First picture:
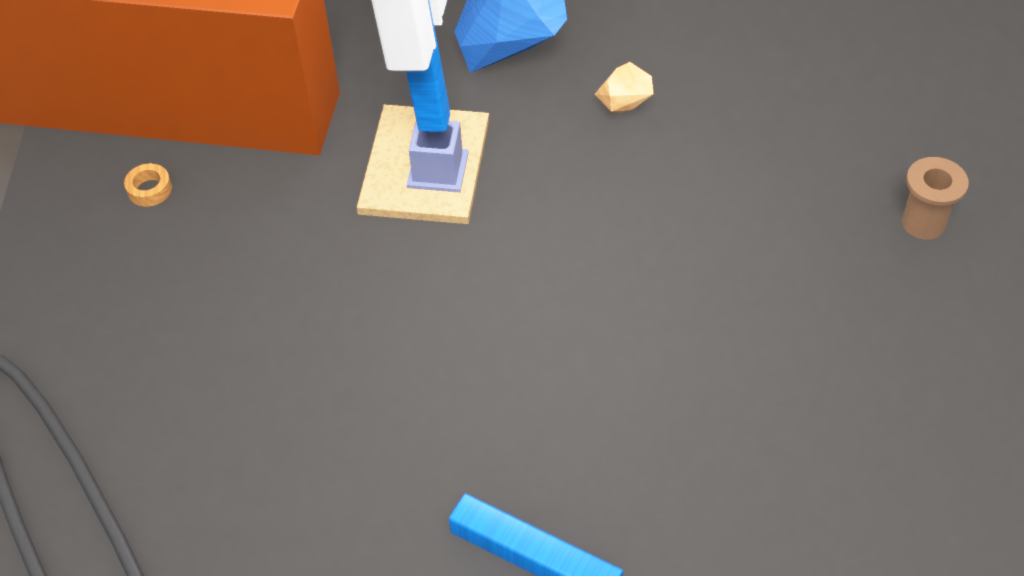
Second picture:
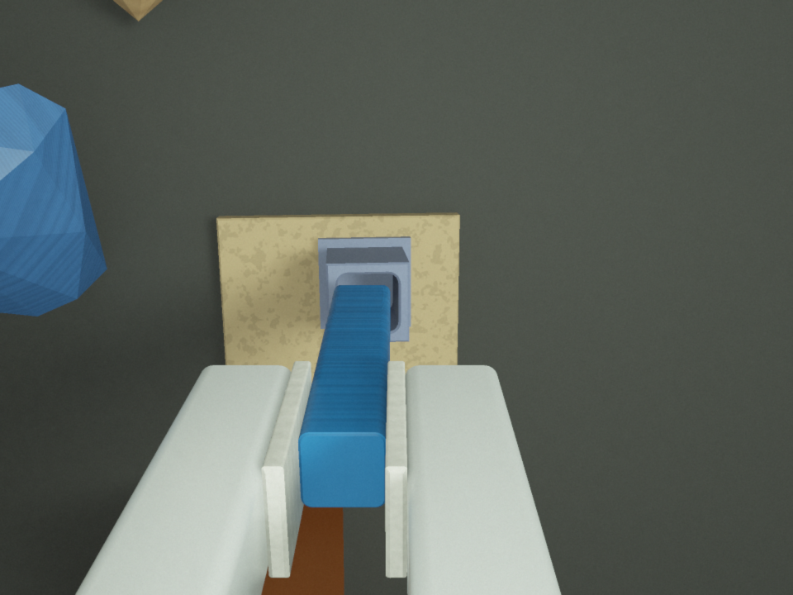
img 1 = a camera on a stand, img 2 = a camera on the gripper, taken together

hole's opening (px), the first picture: (434, 135)
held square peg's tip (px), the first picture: (434, 122)
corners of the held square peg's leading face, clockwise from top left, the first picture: (422, 112), (451, 112), (446, 132), (417, 131)
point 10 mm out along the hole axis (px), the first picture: (432, 116)
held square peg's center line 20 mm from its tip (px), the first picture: (426, 80)
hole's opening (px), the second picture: (368, 303)
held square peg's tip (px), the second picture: (362, 310)
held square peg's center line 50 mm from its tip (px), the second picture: (346, 442)
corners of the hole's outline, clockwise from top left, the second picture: (337, 274), (398, 273), (398, 332), (338, 333)
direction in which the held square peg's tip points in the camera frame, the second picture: [0.00, -0.34, 0.94]
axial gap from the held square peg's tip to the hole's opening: 5.7 mm
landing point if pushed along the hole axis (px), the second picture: (361, 303)
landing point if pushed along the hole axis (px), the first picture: (435, 132)

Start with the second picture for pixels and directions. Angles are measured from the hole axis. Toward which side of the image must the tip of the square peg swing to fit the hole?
Left

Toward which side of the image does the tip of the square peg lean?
Right

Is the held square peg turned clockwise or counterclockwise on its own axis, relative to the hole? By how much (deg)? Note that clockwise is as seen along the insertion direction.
0 deg

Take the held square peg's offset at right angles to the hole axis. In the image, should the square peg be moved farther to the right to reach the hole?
Yes

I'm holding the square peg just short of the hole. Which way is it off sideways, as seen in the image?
Left.

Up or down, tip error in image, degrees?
Up 5°

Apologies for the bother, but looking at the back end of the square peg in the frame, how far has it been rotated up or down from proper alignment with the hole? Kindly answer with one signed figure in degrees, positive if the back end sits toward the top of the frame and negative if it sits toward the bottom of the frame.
-5°

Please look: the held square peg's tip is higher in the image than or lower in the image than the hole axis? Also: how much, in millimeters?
higher, 0.1 mm

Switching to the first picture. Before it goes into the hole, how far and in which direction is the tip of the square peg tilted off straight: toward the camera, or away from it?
6° toward the camera

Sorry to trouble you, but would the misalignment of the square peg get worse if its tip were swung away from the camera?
No

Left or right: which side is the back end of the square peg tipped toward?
Left

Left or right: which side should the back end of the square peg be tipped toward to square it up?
Right
